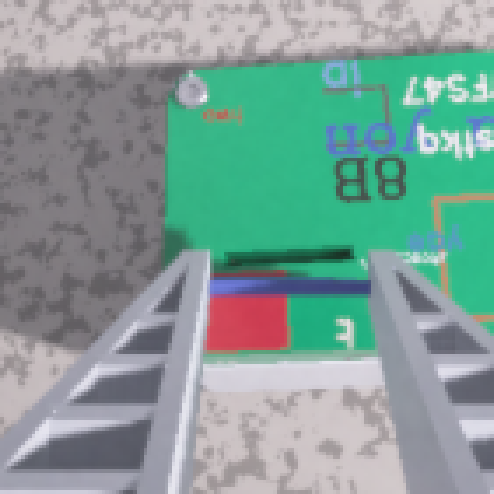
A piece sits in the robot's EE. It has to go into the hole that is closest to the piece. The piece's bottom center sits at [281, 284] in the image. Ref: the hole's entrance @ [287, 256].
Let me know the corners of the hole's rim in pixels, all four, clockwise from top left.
[223, 252], [352, 246], [353, 259], [223, 265]
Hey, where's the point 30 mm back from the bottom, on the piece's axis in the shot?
[289, 287]
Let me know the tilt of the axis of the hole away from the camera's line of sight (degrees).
12°
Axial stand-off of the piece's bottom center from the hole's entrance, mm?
Unclear from nearly end-on: about 0 to 11 mm. A look from the side would settle it.
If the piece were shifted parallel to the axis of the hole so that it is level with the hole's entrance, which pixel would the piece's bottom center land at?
[285, 291]
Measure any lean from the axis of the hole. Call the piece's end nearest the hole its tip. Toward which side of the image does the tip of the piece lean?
Left
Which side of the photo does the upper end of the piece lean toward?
The right.
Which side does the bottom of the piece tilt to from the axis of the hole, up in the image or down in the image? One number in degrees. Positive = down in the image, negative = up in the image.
-10
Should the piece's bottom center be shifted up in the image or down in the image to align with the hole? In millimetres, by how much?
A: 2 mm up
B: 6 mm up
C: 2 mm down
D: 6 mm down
B
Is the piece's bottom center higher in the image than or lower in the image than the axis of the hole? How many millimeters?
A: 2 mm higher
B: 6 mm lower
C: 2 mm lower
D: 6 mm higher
B
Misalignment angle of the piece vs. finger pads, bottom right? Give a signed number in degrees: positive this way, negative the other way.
-1
